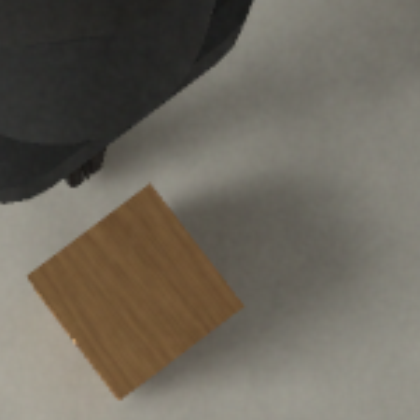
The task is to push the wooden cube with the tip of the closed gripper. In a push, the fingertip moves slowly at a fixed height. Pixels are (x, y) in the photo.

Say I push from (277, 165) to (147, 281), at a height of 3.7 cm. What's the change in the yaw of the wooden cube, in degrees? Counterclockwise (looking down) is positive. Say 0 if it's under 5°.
0
